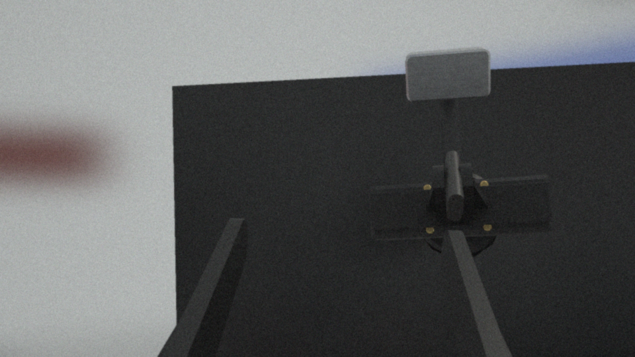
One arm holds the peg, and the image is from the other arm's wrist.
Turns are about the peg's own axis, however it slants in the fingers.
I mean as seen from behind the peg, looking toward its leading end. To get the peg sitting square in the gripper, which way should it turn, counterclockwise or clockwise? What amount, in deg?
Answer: Clockwise, 10°

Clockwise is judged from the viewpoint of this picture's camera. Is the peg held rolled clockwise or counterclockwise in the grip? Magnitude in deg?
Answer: Clockwise, 10°
